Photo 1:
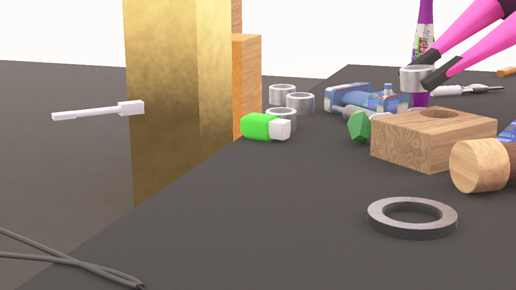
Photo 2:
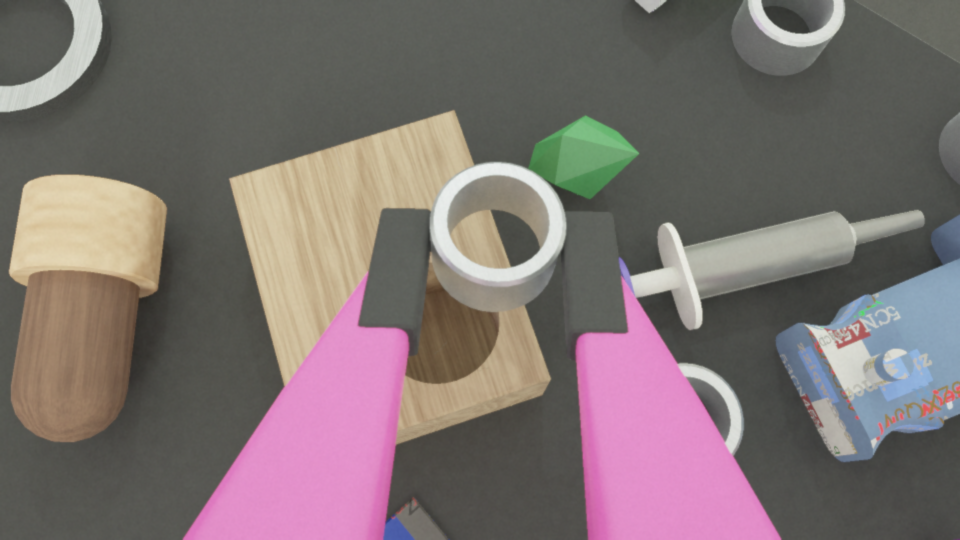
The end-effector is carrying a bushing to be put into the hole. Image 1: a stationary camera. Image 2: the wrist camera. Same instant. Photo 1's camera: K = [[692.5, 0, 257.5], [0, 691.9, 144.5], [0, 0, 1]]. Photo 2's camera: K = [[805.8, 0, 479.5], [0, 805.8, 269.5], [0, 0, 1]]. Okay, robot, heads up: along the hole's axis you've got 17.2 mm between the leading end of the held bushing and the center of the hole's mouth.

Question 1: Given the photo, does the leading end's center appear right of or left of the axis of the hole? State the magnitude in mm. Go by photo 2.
right, 13 mm

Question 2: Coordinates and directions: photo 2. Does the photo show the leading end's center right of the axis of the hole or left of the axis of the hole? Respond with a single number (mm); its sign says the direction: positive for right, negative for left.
13

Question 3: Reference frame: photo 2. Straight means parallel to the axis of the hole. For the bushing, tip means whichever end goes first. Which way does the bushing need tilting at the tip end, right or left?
Right

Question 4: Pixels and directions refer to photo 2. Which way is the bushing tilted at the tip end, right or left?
Left

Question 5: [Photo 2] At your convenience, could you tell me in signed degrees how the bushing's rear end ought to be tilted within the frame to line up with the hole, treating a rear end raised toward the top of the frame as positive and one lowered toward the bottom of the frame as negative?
-5°

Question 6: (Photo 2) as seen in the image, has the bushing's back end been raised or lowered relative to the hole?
it's been raised.

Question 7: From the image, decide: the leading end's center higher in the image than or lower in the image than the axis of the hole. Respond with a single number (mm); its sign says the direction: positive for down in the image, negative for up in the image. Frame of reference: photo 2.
-11

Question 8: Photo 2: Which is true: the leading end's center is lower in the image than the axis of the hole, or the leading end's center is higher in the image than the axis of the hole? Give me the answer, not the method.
higher
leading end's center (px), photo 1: (418, 88)
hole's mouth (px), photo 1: (438, 113)
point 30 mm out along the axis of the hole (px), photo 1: (441, 74)
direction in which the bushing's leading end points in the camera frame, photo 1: [0.10, 0.96, 0.25]
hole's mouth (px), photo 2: (437, 321)
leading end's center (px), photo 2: (493, 252)
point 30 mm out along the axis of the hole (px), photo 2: (428, 288)
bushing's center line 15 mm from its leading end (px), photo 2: (498, 223)
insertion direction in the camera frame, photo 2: [0.00, 0.28, 0.96]
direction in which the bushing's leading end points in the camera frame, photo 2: [-0.04, 0.35, 0.93]
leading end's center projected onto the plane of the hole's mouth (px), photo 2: (492, 274)
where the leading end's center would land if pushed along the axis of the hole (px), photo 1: (417, 111)
